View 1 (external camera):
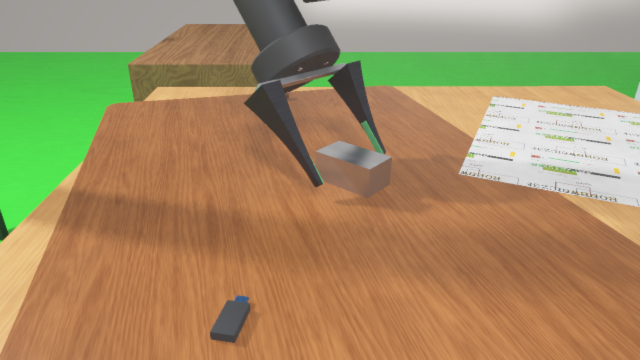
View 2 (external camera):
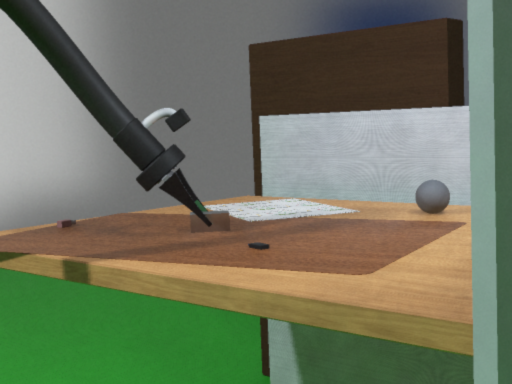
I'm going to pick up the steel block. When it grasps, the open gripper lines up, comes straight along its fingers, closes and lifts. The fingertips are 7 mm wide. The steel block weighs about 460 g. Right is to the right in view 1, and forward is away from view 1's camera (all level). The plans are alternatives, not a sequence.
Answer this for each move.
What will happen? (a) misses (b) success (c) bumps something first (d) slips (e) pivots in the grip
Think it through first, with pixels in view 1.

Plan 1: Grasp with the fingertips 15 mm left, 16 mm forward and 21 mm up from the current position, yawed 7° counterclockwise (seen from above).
Open fingertips: [309, 156] and [360, 128]
Their height above the table: 34 mm
Way in: clear.
Between the pads: nothing. They close 5 mm short of it.
Answer: a

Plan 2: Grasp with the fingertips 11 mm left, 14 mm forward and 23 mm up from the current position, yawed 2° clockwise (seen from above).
Open fingertips: [307, 152] and [370, 128]
Their height above the table: 37 mm
Way in: clear.
Between the pads: nothing. They close 9 mm short of it.
Answer: a

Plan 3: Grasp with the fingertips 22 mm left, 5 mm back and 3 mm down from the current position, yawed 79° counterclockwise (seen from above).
Open fingertips: [303, 158] and [361, 191]
Their height above the table: 11 mm
Way in: clear.
The fingers overlap it by 8 mm from their tips.
They meet a corner or a slope.
That's too steep for friction to hold.
Answer: d

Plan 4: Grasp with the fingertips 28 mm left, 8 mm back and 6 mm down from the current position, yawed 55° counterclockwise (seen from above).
Open fingertips: [313, 159] and [334, 200]
Their height above the table: 7 mm
Way in: clear.
The fingers overlap it by 9 mm from their tips.
They meet a corner or a slope.
That's too steep for friction to hold.
Answer: d

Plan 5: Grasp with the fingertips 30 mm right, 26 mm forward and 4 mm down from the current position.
Open fingertips: [354, 176] and [406, 149]
Their height above the table: 9 mm
Way in: a finger hits the steel block at [338, 152].
Answer: c

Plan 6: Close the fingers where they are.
Open fingertips: [322, 184] and [381, 155]
Their height above the table: 14 mm
Way in: clear.
The fingers overlap it by 22 mm from their tips.
Width at the pads: 35 mm
Once gripped, the pads press on it head-on.
Weight: about 460 g
Center of mass: [352, 167]
The pads can hold that.
Answer: b

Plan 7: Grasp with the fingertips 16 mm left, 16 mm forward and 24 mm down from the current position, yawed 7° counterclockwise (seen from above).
Open fingertips: [308, 201] and [358, 169]
Their height above the table: -10 mm
Way in: a finger hits the table at [349, 158].
Answer: c
